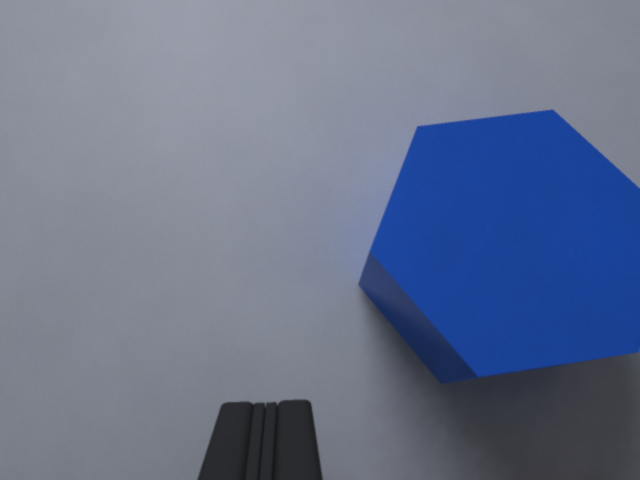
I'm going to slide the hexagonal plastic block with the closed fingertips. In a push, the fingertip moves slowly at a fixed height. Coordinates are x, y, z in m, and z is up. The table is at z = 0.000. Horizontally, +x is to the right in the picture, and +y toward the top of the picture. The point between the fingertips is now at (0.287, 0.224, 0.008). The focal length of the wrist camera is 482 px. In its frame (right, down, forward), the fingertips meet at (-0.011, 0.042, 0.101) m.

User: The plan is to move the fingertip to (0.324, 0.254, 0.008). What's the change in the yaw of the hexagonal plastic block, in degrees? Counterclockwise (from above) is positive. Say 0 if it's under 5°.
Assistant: 0
